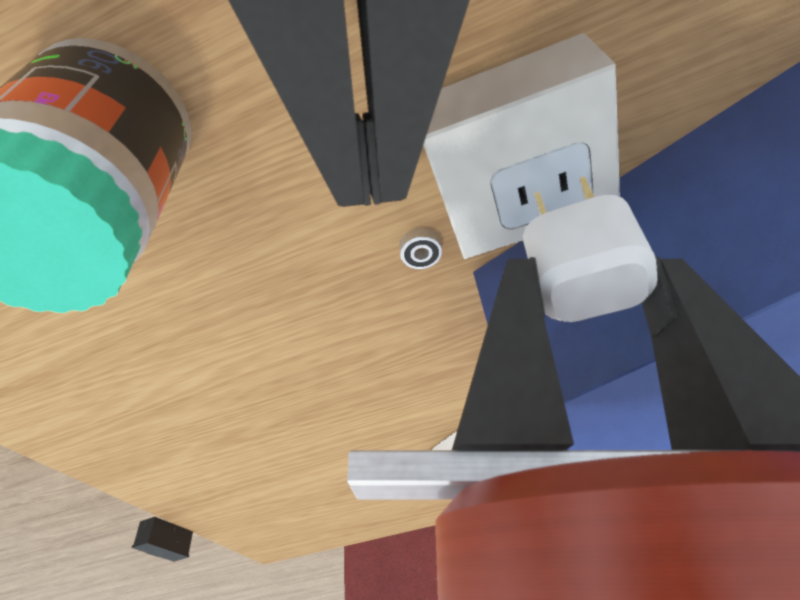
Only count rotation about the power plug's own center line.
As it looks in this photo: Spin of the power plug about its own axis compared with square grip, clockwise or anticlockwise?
anticlockwise
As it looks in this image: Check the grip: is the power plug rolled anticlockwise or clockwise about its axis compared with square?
anticlockwise
